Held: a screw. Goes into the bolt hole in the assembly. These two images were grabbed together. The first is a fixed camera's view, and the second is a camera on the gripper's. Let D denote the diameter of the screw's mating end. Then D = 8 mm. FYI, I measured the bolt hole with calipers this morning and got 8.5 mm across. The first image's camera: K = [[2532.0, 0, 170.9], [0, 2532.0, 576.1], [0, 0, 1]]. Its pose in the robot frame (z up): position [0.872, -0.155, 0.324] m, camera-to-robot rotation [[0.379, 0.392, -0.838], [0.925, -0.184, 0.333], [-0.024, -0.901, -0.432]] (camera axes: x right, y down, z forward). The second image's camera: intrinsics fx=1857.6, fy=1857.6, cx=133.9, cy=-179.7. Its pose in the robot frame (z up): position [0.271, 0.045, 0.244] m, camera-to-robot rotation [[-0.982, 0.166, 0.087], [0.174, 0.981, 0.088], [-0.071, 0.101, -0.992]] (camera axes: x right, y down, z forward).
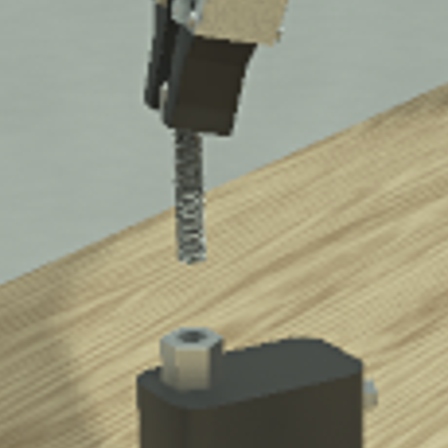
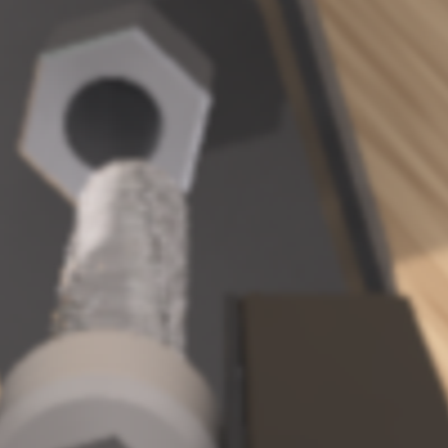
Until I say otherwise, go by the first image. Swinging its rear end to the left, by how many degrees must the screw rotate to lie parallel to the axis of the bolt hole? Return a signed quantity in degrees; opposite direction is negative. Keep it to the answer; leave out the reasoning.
-1
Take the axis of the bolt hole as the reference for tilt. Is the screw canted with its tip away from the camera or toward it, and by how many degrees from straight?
Tip toward the camera, 2°
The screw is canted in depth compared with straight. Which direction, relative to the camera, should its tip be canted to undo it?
Away from the camera
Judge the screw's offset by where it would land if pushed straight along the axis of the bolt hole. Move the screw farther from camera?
No
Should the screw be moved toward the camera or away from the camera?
toward the camera
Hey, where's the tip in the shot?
[191, 260]
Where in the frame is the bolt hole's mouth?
[192, 336]
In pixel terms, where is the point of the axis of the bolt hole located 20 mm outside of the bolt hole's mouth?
[190, 264]
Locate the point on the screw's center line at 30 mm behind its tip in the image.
[187, 147]
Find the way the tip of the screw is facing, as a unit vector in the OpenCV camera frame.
[0.04, 0.92, 0.40]
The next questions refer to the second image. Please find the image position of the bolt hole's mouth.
[113, 125]
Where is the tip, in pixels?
[132, 211]
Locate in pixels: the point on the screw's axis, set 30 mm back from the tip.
[113, 372]
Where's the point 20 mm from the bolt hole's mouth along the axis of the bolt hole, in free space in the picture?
[90, 197]
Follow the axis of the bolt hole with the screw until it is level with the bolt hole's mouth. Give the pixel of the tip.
[149, 137]
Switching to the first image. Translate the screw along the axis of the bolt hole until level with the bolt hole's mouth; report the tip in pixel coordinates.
[193, 332]
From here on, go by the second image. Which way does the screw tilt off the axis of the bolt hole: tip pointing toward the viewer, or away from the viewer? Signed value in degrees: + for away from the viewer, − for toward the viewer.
1
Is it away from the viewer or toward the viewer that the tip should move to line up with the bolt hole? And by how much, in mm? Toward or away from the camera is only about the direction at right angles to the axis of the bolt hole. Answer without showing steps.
Toward, 0.2 mm
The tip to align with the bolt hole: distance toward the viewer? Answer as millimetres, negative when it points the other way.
0.2
